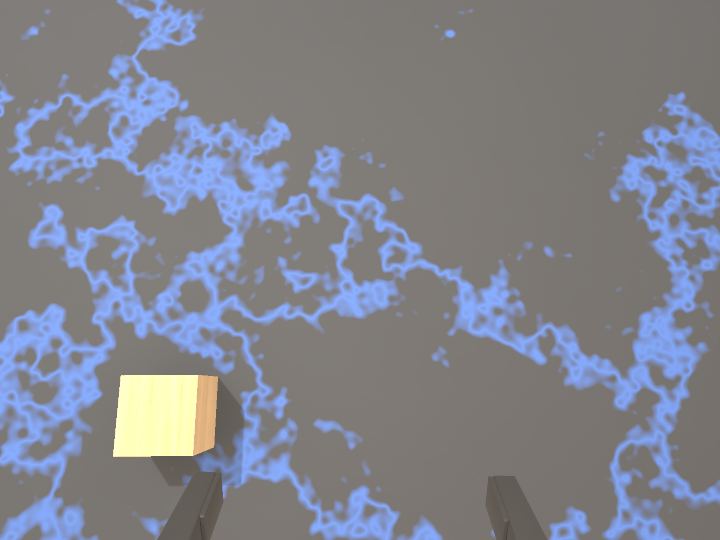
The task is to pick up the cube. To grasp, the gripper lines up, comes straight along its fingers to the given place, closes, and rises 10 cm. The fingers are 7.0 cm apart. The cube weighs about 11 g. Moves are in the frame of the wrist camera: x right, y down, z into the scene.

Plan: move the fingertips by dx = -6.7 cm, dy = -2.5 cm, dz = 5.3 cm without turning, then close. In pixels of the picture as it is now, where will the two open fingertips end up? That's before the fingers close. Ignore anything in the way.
(78, 358) and (269, 361)

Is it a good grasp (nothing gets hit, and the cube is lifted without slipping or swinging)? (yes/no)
yes

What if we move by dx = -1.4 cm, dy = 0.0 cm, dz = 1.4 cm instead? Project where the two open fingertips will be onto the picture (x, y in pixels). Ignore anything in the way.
(187, 467) and (428, 470)

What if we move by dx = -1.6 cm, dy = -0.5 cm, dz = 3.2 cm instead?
(201, 430) and (415, 432)

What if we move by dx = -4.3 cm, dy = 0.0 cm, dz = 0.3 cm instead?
(66, 482) and (324, 485)
